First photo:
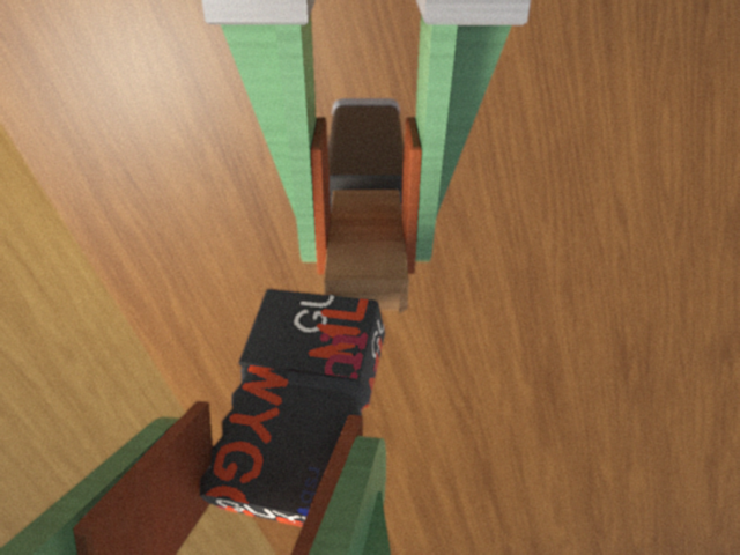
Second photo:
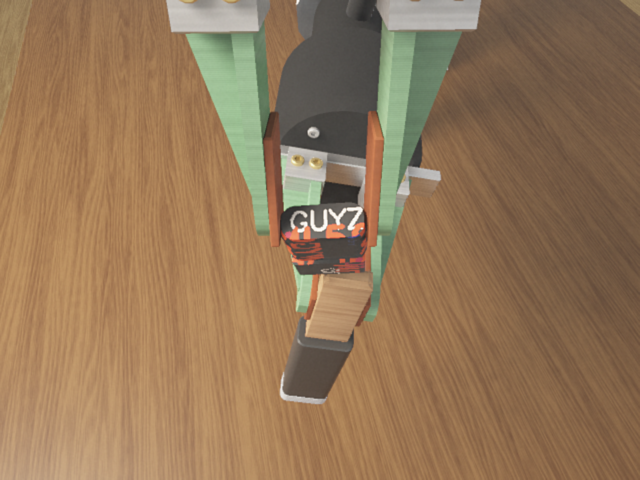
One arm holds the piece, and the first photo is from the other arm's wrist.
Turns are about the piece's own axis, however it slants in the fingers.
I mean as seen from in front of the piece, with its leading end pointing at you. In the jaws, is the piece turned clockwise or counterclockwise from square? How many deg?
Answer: Clockwise, 2°
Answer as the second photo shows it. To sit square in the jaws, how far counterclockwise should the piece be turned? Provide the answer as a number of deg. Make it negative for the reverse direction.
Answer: -2
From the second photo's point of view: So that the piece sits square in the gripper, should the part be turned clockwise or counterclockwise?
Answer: Clockwise
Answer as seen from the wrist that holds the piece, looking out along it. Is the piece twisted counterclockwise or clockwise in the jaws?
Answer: Counterclockwise
